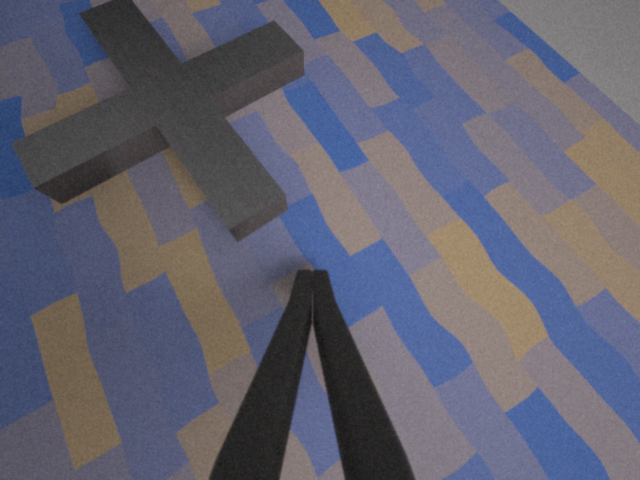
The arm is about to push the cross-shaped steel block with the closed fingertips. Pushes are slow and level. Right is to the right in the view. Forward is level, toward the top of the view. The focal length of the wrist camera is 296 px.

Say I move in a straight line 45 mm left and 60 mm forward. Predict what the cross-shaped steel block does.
It slides along with almost no turn.

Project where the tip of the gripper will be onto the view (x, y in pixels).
[216, 155]

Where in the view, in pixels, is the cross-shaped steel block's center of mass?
[176, 104]
